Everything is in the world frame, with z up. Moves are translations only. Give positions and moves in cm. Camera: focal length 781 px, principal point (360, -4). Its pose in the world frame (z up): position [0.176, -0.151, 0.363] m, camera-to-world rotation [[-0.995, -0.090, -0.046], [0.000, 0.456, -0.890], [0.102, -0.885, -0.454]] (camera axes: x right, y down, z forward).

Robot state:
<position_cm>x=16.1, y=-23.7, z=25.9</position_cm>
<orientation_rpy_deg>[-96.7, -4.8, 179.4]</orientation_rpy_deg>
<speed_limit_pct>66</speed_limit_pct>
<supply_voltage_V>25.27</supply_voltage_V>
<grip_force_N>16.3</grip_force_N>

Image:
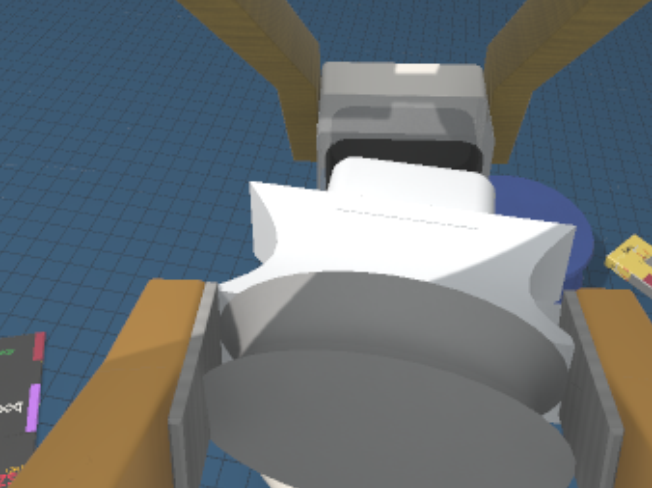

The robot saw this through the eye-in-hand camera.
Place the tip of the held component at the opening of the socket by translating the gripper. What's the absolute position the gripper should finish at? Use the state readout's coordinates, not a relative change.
x=16.0, y=-25.8, z=24.7
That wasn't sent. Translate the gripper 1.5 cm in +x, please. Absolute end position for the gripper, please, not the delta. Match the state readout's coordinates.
x=17.6, y=-23.7, z=25.9
